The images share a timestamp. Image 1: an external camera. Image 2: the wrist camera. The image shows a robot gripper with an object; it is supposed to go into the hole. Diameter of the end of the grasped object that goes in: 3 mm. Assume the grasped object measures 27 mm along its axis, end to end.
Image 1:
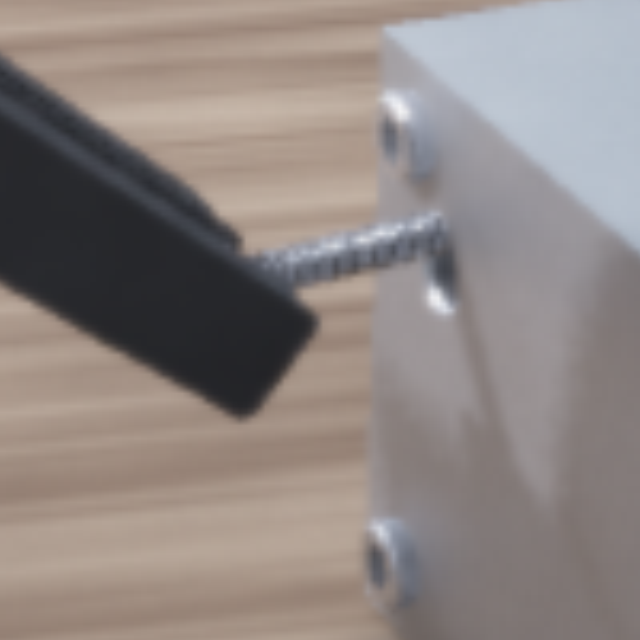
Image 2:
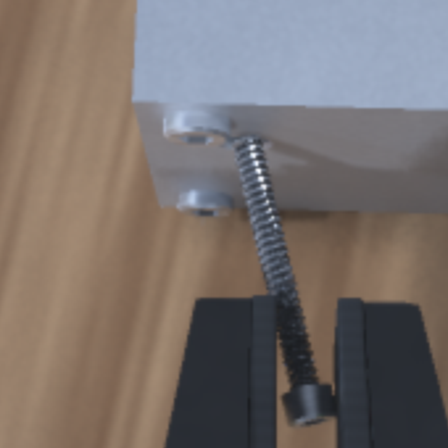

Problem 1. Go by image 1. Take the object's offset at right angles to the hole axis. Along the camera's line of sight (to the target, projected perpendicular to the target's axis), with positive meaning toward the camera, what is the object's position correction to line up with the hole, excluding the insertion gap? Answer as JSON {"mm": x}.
{"mm": -1.6}
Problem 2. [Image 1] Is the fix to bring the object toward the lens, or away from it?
Away from the lens, 1.6 mm.
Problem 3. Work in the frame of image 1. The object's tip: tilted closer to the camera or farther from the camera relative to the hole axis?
farther
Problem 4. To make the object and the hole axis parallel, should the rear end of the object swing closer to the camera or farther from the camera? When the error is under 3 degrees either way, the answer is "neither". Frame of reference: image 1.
farther
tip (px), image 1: [436, 232]
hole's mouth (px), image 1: [440, 273]
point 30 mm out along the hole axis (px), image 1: [12, 352]
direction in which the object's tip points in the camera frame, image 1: [0.79, -0.11, 0.60]
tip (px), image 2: [246, 140]
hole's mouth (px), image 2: [245, 143]
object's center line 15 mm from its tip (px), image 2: [282, 292]
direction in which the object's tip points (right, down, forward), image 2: [-0.22, -0.92, 0.31]
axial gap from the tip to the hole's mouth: 0.5 mm
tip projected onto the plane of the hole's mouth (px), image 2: [246, 135]
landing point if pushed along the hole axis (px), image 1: [442, 231]
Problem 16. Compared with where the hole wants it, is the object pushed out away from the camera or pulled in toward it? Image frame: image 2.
Pulled in
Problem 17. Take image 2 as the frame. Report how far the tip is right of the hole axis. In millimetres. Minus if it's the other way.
0.1
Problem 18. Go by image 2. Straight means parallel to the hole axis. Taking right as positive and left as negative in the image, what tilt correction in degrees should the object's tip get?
14°
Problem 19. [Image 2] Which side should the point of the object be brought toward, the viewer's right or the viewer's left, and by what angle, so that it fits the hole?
The viewer's right, 14°
